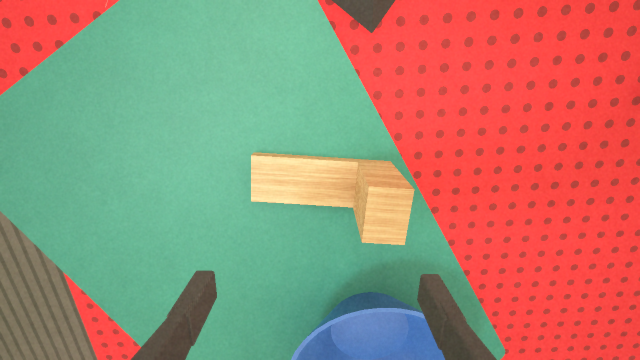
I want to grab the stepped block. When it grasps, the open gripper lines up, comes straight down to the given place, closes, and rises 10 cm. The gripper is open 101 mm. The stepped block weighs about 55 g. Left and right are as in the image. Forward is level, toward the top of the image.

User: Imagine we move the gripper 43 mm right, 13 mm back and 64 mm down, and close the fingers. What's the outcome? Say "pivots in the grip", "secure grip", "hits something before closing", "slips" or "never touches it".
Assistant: never touches it

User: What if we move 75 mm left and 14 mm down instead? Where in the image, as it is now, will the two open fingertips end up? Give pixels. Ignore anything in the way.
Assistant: (86, 267) and (272, 270)

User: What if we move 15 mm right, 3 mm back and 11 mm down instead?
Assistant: (252, 274) and (439, 277)

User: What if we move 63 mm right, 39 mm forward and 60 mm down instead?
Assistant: (337, 173) and (493, 176)

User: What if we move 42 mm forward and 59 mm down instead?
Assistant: (239, 170) and (396, 172)

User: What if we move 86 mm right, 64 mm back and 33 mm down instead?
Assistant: (370, 331) and (520, 333)

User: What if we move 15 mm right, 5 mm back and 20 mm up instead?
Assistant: (237, 324) and (466, 327)

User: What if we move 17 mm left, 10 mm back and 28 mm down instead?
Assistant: (205, 267) and (374, 270)

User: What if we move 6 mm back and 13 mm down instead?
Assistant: (225, 277) and (409, 279)
